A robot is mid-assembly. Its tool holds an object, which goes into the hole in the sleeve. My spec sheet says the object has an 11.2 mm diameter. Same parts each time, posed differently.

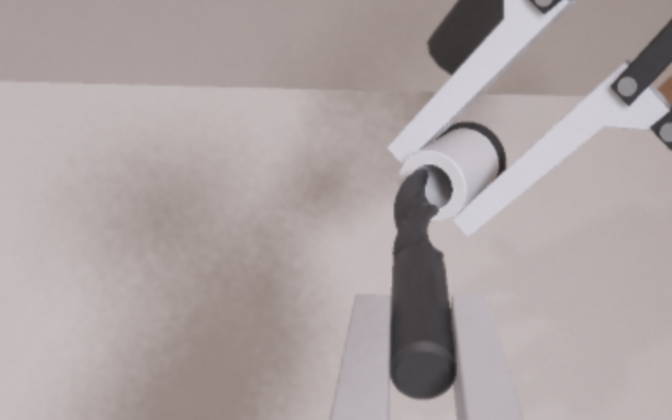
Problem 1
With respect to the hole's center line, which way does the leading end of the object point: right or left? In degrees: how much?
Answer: left, 25.6°
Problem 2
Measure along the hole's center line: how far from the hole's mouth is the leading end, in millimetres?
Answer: 3.2 mm

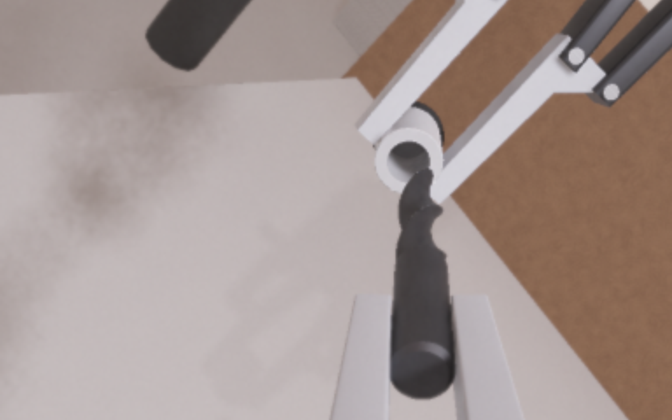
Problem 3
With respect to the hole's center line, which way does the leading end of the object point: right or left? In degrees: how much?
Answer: right, 1.0°
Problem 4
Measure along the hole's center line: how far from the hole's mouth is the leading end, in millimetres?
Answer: 20.7 mm

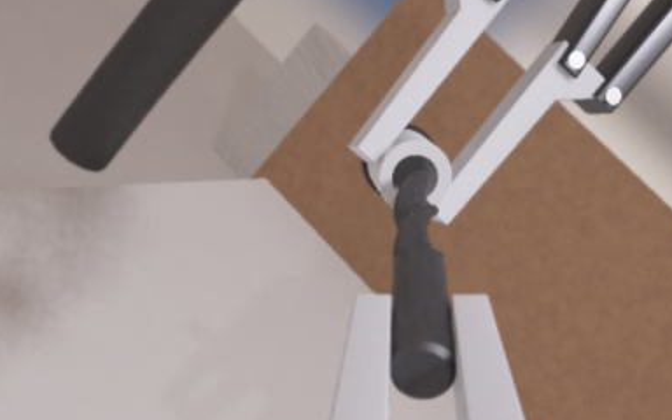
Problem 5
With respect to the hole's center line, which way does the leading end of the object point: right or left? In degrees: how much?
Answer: right, 8.4°
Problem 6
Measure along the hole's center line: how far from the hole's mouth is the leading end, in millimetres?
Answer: Can't tell exactly from nearly end-on: roughly 0 to 8 mm. A look from the side would settle it.

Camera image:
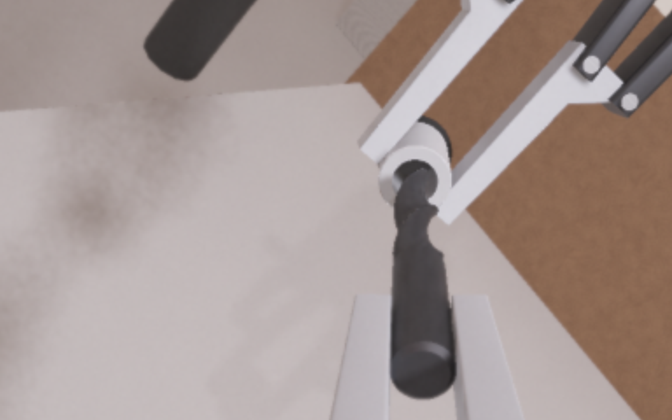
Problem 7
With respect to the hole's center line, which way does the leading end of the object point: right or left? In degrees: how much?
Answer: 0.0°
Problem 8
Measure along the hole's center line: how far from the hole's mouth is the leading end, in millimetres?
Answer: 3.9 mm

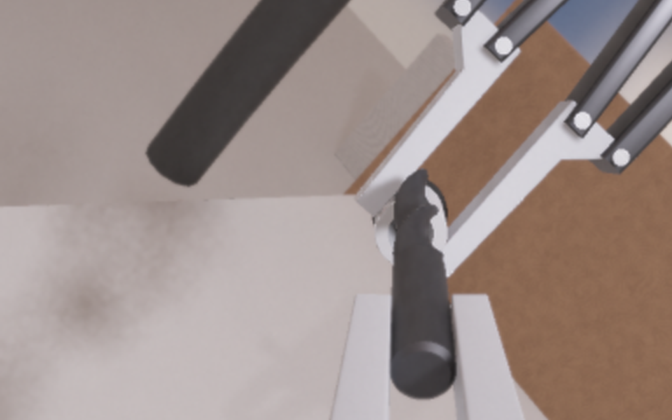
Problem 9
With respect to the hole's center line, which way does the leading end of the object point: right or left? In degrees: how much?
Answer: right, 0.1°
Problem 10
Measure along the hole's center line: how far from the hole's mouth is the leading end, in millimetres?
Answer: Can't tell exactly from nearly end-on: roughly 0 to 9 mm. A look from the side would settle it.

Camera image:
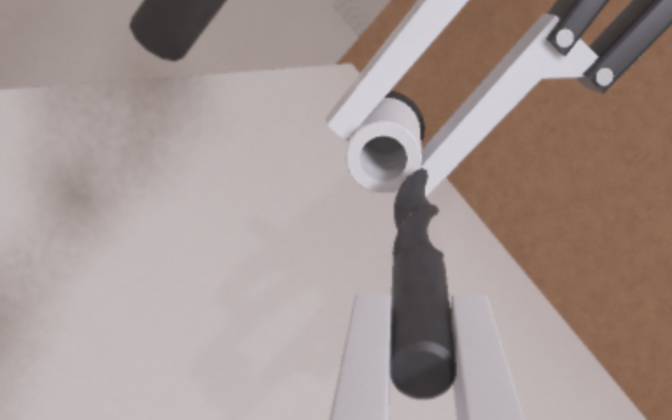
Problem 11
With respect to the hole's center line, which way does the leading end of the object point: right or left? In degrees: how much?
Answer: 0.0°
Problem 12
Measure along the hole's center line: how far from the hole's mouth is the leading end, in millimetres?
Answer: 0.2 mm
